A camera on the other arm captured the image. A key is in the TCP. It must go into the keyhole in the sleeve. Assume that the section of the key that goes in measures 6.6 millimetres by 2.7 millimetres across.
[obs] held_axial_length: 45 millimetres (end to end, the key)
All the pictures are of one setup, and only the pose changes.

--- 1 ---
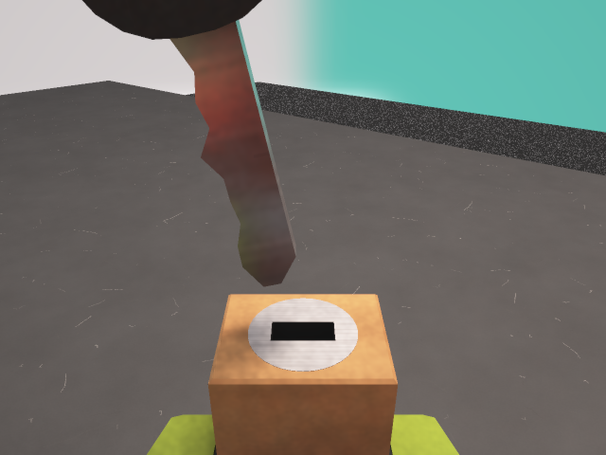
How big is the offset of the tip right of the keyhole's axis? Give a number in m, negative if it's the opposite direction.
-0.0033
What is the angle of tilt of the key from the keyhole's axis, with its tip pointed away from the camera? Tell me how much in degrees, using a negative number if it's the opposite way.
-1
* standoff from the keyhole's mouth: 0.0058 m

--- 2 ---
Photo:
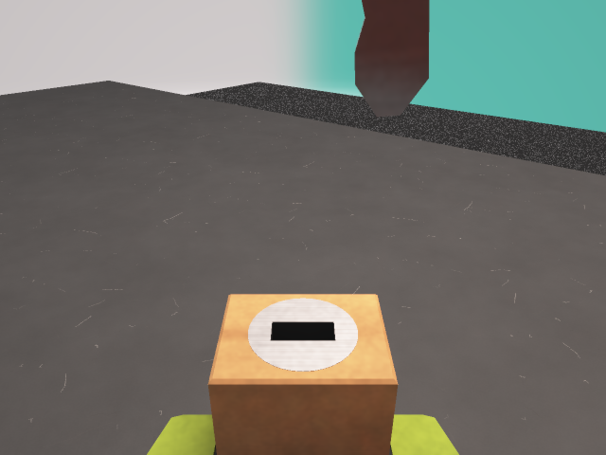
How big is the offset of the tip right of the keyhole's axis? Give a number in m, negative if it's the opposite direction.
0.0076
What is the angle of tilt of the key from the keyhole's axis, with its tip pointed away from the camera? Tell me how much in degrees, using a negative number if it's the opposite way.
10
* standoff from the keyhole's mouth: 0.0258 m

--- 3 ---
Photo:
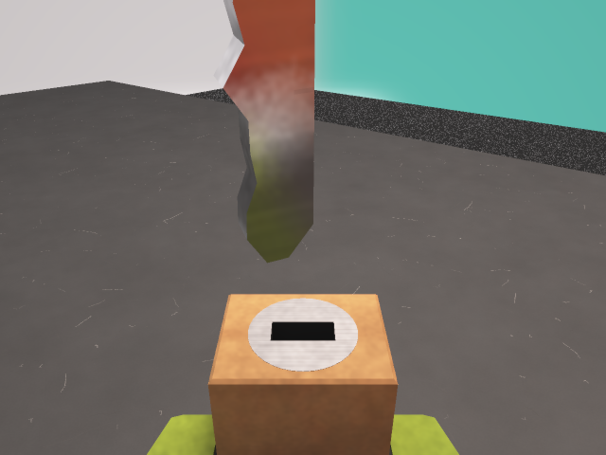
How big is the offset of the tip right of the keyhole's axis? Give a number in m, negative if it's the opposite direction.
-0.0029
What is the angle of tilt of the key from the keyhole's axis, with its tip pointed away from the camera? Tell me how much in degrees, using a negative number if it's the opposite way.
8
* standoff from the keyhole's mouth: 0.0143 m

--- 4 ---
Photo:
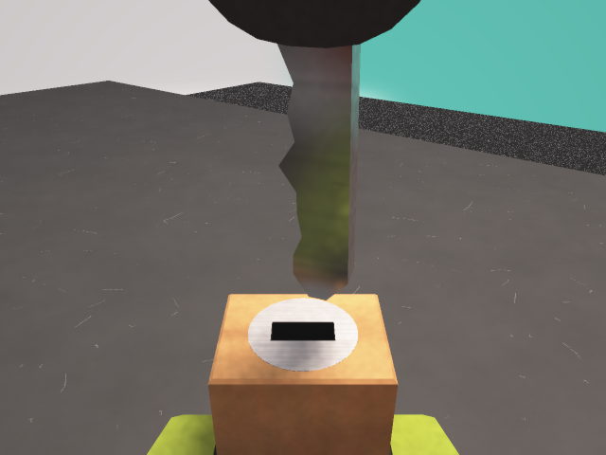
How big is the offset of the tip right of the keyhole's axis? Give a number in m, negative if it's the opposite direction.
0.0020
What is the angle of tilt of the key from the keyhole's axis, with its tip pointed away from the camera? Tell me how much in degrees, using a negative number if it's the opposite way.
9
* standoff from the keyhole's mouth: 0.0056 m

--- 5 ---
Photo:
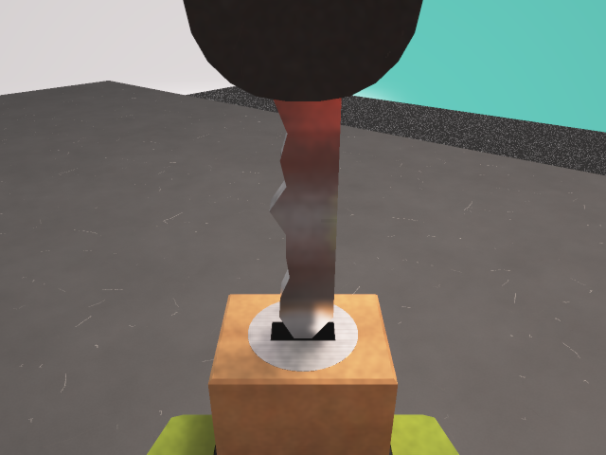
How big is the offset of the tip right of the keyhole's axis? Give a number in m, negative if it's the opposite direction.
0.0000
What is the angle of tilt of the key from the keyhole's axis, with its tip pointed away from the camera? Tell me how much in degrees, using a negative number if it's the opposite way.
0
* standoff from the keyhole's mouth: 0.0001 m

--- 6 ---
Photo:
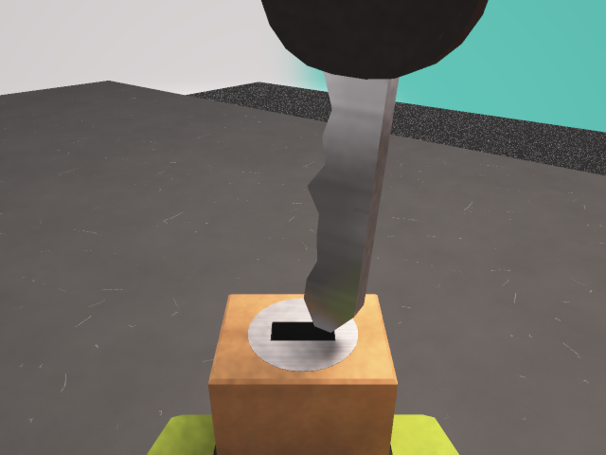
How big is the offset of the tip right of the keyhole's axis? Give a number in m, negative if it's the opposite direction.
0.0028
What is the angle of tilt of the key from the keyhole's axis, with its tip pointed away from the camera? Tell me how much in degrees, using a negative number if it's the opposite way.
-2
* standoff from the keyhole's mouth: 0.0022 m

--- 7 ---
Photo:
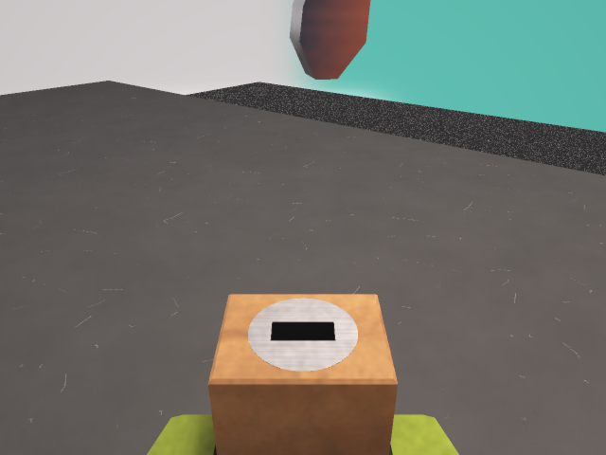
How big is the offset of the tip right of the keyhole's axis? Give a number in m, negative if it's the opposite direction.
0.0016
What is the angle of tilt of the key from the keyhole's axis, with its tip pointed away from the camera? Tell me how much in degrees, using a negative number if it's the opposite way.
0
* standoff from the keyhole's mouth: 0.0284 m

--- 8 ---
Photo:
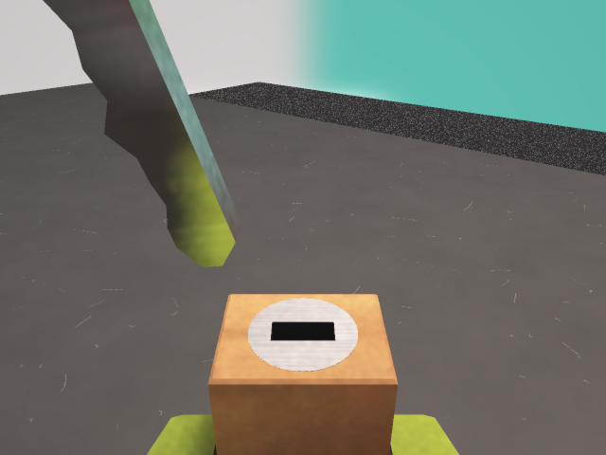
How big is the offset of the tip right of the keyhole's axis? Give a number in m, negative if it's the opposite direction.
-0.0089
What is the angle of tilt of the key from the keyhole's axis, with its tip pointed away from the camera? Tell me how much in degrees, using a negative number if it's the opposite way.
14
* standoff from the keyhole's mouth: 0.0114 m
